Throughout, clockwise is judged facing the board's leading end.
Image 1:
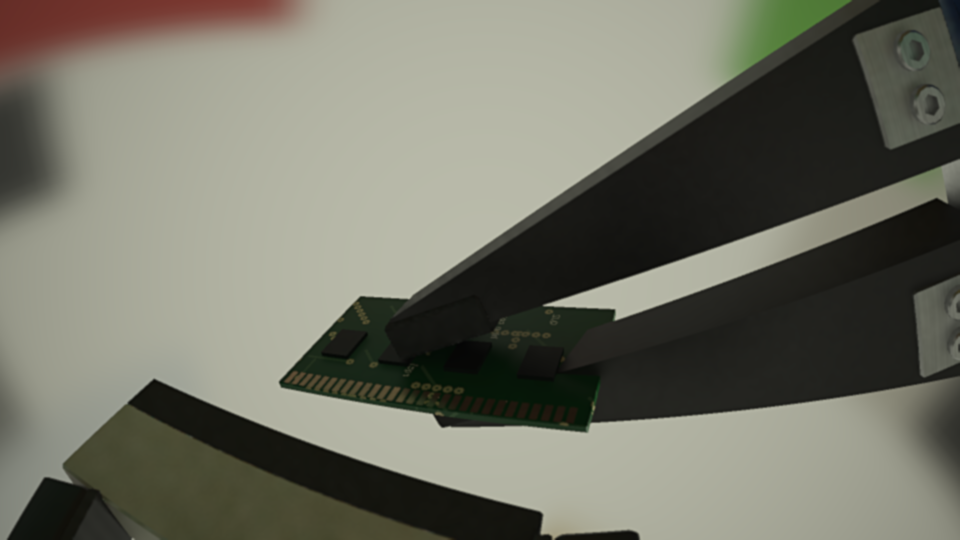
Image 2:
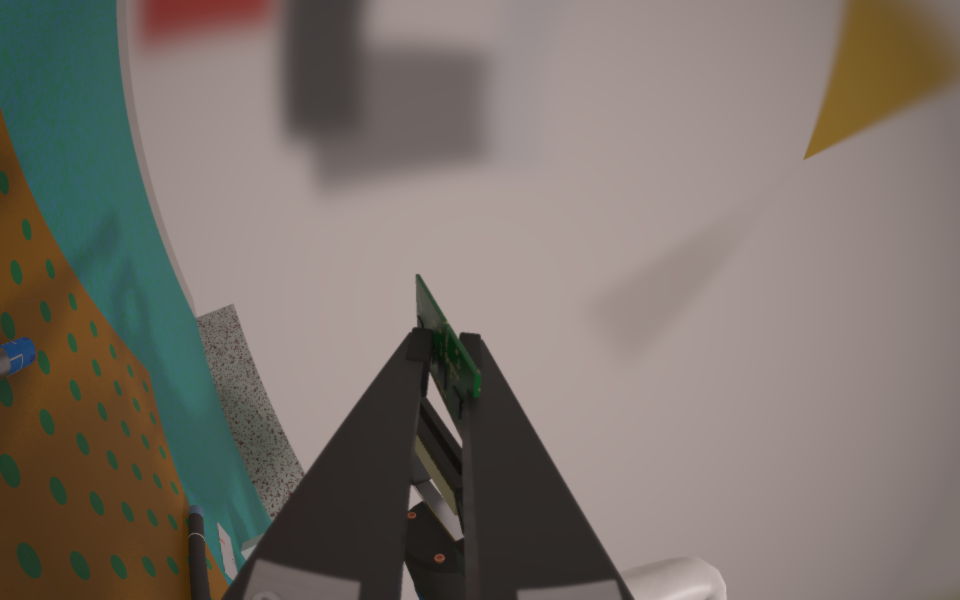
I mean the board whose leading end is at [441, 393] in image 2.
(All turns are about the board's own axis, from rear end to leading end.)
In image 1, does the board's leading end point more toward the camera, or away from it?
toward
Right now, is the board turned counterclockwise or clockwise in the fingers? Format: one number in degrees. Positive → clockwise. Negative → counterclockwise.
20
